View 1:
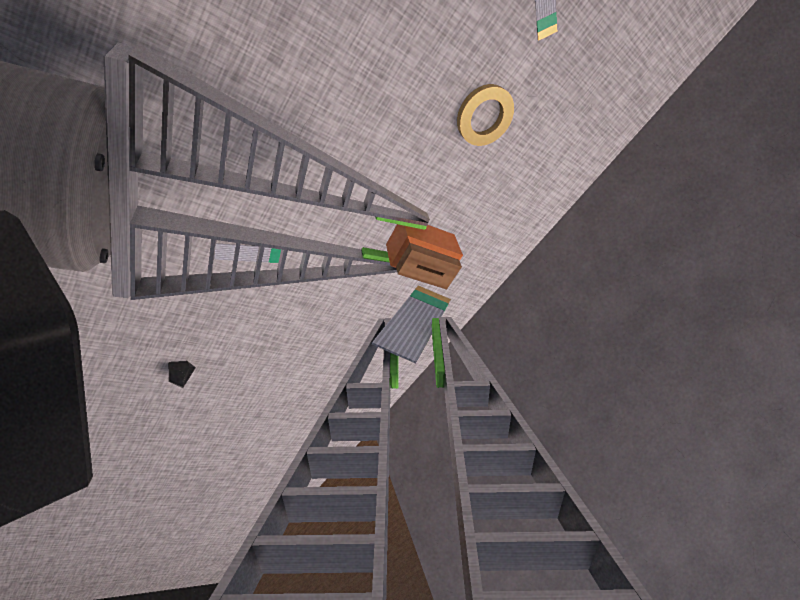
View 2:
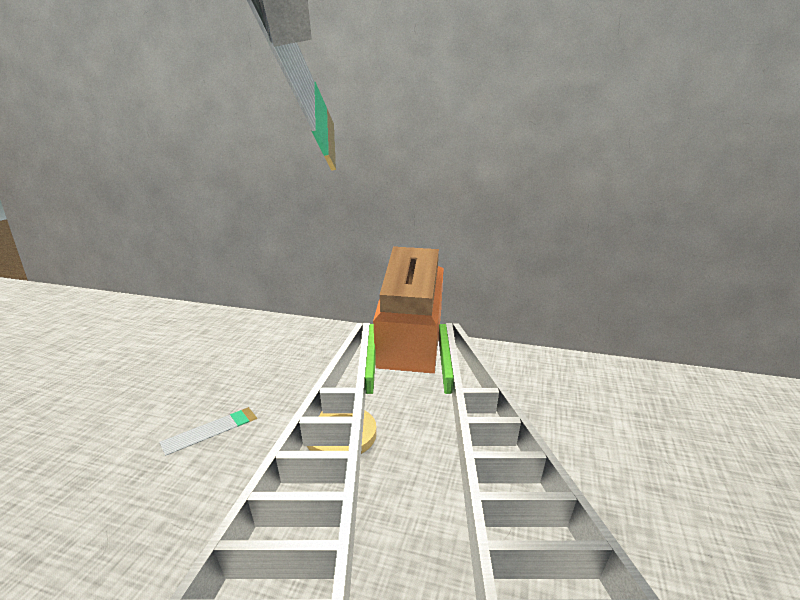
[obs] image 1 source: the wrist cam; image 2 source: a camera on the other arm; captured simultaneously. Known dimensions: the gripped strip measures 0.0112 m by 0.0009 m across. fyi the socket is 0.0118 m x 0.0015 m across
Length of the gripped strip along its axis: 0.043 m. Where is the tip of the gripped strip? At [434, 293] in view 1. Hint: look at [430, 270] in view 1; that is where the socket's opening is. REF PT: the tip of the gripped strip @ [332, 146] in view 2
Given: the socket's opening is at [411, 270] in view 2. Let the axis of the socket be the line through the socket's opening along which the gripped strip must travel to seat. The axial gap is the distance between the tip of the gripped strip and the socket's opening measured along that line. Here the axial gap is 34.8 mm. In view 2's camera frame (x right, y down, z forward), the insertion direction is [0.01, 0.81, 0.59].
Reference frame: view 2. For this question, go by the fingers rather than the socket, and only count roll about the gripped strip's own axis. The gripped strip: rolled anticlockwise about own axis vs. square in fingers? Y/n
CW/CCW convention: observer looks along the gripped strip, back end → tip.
No
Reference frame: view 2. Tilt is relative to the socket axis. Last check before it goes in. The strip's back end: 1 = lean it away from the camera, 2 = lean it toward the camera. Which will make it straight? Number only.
1
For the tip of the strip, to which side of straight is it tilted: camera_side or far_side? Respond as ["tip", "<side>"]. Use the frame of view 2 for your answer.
["tip", "far_side"]
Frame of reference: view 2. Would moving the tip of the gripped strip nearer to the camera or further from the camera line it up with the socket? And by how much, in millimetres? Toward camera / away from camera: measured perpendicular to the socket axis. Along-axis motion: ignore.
10.8 mm further
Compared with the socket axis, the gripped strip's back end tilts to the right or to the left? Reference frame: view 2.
Left
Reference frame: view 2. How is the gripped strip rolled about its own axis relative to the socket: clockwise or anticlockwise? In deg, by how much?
10° anticlockwise
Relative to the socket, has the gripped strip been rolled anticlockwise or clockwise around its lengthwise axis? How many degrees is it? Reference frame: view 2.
10° anticlockwise
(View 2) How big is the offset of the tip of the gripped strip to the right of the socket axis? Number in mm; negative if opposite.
-15.7
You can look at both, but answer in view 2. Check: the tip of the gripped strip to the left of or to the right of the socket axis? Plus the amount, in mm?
15.7 mm left
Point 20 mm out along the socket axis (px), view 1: [440, 304]
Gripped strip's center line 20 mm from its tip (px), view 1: [418, 316]
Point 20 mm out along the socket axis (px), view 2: [411, 194]
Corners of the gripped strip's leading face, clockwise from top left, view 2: [329, 124], [333, 123], [336, 169], [331, 170]
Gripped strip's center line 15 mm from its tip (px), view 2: [302, 81]
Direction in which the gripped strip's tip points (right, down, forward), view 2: [0.20, 0.40, 0.90]
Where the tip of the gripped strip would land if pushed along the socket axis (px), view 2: [346, 298]
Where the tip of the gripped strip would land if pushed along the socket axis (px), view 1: [415, 232]
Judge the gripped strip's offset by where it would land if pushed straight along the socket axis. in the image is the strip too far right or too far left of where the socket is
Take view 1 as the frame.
too far left
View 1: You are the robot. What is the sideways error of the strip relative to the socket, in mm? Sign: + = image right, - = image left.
-1.0 mm
